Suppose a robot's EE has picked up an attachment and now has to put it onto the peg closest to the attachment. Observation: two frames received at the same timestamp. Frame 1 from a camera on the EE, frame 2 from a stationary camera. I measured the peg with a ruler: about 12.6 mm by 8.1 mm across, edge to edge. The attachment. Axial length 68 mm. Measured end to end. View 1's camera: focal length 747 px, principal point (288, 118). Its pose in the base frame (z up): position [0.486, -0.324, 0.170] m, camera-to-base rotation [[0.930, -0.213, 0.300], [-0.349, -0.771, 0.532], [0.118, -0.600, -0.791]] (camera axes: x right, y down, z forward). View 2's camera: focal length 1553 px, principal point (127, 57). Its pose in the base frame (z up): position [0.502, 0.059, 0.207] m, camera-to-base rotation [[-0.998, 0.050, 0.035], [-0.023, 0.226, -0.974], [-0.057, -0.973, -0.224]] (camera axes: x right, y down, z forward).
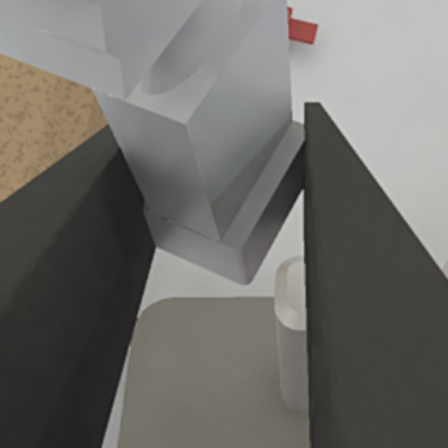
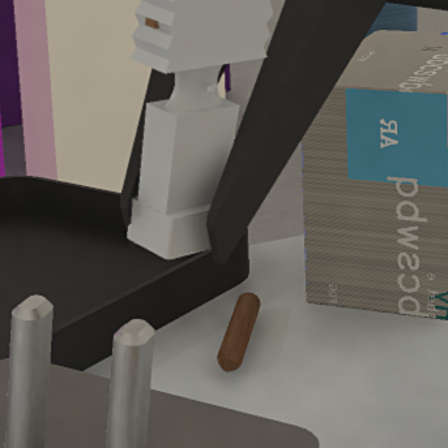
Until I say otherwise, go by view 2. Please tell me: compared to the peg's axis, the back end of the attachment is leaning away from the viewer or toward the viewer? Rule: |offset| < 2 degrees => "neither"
neither

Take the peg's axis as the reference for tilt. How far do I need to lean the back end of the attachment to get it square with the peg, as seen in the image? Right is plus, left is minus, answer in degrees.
-2°

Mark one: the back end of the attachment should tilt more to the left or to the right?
left

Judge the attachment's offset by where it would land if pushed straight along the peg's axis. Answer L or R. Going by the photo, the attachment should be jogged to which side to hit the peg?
L

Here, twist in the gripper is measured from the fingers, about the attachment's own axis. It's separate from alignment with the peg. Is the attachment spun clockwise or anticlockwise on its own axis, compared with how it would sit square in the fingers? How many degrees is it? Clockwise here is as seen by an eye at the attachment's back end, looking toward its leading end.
26 degrees clockwise

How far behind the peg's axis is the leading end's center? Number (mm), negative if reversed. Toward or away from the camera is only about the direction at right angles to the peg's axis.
-3.3

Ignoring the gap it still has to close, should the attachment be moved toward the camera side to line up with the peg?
No

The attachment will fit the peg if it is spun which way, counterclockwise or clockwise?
counterclockwise

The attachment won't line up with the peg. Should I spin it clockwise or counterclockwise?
Spin it 26° counterclockwise.
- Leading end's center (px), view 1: (234, 206)
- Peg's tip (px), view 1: (300, 286)
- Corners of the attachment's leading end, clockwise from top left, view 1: (221, 135), (314, 170), (248, 289), (149, 245)
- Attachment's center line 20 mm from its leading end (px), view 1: (213, 115)
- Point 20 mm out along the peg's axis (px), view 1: (299, 223)
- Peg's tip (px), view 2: (134, 326)
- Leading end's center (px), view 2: (175, 241)
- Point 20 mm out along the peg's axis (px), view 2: (140, 247)
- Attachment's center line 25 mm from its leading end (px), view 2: (189, 139)
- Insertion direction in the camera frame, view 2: [-0.07, 0.96, 0.27]
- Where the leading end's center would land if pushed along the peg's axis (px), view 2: (168, 335)
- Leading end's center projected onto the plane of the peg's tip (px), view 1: (245, 283)

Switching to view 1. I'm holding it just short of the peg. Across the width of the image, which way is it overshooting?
To the left.

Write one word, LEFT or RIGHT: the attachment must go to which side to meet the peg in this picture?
RIGHT
